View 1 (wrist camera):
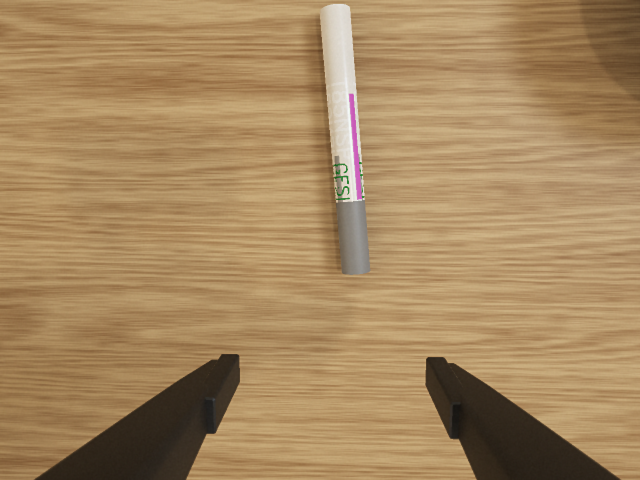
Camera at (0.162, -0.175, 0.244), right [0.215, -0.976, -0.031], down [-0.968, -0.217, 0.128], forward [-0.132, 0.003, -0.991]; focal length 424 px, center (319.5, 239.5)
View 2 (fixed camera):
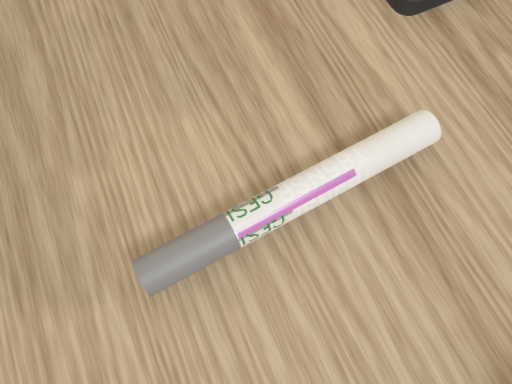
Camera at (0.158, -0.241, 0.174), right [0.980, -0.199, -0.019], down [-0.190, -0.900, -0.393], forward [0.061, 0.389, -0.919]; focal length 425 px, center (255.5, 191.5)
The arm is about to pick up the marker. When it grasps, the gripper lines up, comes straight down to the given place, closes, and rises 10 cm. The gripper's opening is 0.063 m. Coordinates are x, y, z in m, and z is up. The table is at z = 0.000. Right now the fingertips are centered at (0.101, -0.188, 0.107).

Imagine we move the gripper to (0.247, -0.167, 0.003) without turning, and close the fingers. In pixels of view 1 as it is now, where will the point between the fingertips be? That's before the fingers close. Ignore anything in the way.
(353, 27)

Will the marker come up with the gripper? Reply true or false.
true
